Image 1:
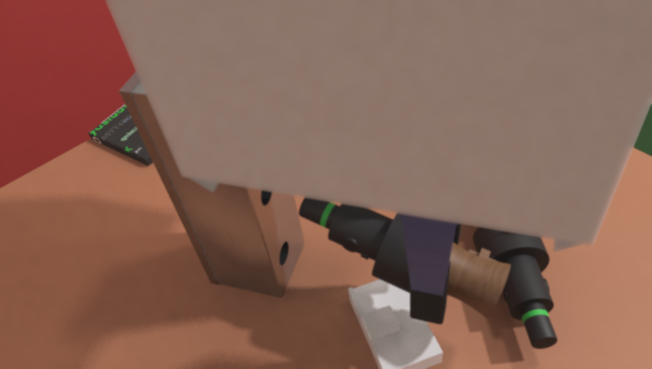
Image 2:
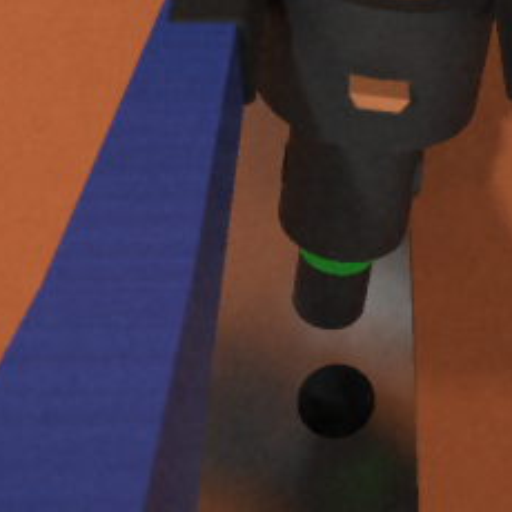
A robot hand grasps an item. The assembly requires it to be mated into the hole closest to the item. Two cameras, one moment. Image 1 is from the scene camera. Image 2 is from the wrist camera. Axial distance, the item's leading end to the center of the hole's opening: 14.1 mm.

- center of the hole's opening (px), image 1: x=266, y=192
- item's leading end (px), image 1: x=304, y=204
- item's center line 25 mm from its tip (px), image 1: x=365, y=231
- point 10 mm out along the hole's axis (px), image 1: x=291, y=196
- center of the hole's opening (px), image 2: x=336, y=399
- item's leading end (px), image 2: x=327, y=303
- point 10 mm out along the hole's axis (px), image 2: x=333, y=353
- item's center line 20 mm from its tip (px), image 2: x=349, y=176
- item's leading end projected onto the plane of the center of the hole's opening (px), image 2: x=331, y=369
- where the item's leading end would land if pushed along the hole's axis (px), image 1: x=269, y=198

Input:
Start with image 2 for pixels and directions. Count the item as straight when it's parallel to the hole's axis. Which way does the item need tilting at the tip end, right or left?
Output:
Right

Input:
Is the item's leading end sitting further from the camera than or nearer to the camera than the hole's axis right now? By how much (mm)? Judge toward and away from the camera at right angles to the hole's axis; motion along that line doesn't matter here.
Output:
4.5 mm further

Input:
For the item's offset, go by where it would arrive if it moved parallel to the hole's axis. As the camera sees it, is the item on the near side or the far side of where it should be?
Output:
the far side

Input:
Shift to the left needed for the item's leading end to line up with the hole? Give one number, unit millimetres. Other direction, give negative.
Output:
-0.4

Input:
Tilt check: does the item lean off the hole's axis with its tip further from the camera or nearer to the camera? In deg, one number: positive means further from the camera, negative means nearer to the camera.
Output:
-10

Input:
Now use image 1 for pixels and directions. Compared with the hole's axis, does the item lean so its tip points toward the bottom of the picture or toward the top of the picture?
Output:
up
